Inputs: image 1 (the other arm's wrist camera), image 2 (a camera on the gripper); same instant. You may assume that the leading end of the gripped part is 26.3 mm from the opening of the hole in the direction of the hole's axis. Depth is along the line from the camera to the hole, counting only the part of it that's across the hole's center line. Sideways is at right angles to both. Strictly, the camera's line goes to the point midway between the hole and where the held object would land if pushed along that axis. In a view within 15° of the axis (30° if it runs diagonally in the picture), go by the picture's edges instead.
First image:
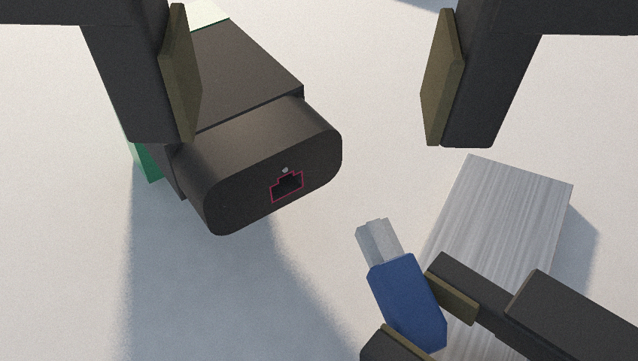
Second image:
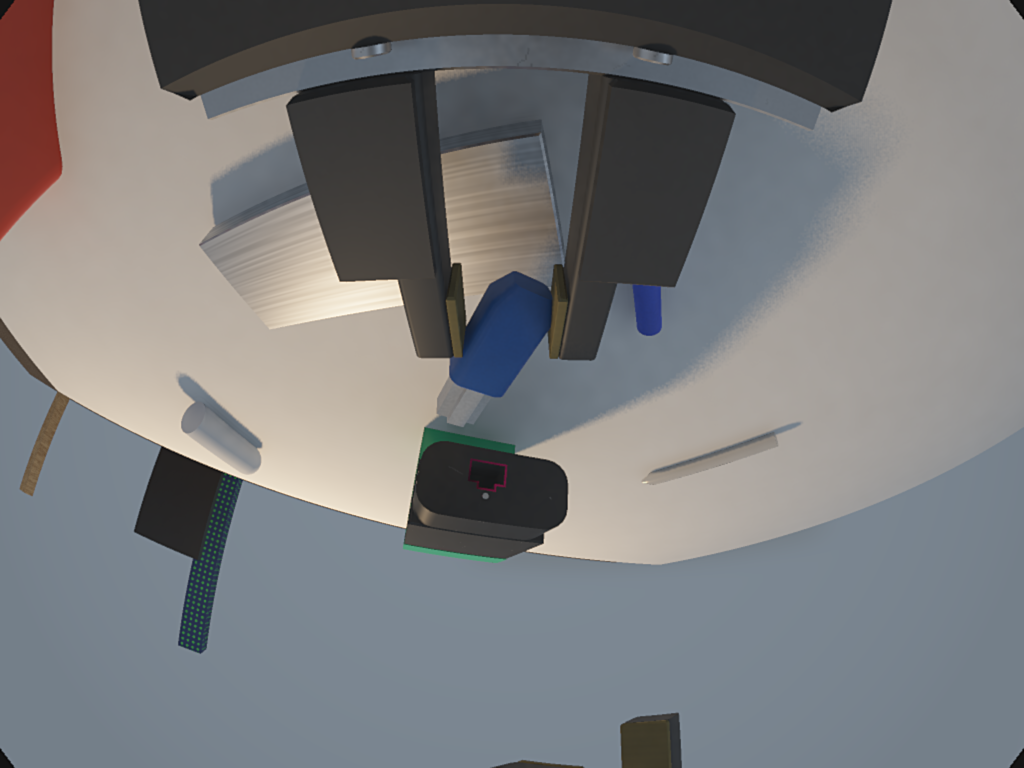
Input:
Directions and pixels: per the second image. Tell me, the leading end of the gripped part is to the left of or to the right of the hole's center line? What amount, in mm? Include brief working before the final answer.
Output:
Tip at (454, 411), hole at (487, 472)
Gap along the axis ≈ 26.3 mm
Pushed straight in, it lands at (443, 444)
Its miss has a component of 52.3 px to the left
Scale that way ≈ 2.83 px/mm
Offset = 52.3 / 2.83 = 18.5 mm
Answer: Left, 18.5 mm
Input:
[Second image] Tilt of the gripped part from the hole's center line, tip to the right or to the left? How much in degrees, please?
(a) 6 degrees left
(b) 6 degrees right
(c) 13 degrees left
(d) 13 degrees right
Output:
a
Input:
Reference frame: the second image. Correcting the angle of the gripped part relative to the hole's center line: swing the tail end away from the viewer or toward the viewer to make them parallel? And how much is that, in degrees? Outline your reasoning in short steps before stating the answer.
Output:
If it were straight, the gripped part would be seen about 28° from end-on
It's seen about 48° from end-on
Its tail end leans 48 - 28 = 20° away from the viewer, so its tip points toward the viewer
Answer: Toward, 20 degrees
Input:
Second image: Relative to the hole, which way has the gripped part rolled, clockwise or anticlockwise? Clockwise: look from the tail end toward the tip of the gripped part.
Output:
Anticlockwise
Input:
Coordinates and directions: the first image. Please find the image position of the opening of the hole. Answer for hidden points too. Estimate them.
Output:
(286, 186)
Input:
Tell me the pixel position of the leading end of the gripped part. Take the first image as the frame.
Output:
(370, 225)
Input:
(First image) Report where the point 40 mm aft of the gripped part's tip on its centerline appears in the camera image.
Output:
(421, 335)
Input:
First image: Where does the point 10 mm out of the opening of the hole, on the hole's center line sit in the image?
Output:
(302, 204)
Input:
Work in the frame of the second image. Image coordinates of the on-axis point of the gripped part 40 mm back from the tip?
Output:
(520, 304)
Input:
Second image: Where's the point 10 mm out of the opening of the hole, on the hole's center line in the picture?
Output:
(494, 463)
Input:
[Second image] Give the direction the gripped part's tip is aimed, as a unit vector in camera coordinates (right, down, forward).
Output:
[-0.47, 0.68, 0.56]
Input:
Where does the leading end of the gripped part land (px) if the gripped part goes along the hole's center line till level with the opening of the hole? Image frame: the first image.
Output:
(327, 180)
